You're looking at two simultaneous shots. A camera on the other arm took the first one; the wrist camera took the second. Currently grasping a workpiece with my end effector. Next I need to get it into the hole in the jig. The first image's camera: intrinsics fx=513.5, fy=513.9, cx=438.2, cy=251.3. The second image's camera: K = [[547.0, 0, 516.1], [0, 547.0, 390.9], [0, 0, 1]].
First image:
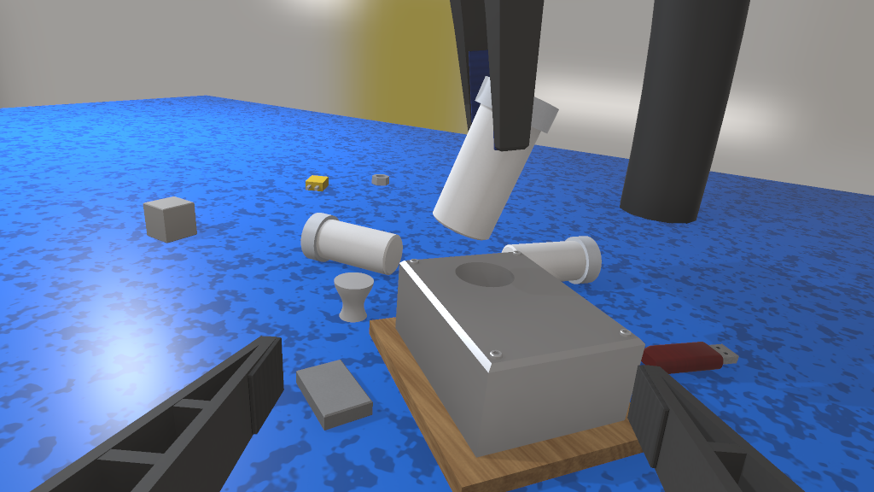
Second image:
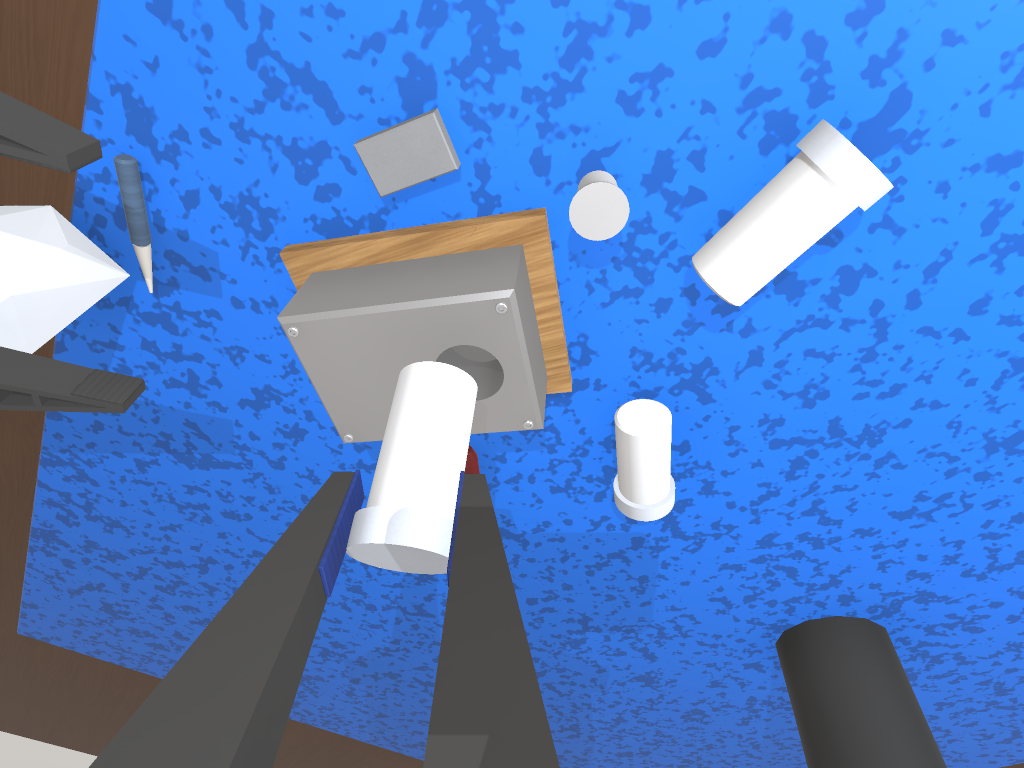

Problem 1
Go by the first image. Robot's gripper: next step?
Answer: Swing the workpiece's tail end 18° left and 5° to the near side, pivoting on its tip. Move the workpiece 13 mm right and 10 mm to the far side. Then slide it straight in.
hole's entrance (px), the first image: [484, 274]
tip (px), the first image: [460, 226]
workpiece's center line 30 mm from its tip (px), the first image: [489, 162]
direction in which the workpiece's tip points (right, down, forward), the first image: [-0.40, 0.87, 0.29]
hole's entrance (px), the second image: [468, 374]
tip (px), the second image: [438, 381]
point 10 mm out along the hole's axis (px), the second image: [464, 390]
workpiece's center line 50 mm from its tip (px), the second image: [409, 525]
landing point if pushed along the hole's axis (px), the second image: [452, 339]
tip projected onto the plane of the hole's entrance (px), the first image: [454, 279]
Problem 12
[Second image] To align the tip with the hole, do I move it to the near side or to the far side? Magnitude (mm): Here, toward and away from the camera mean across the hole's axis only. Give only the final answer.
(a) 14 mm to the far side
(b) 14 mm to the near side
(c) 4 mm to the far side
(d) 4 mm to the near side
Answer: a
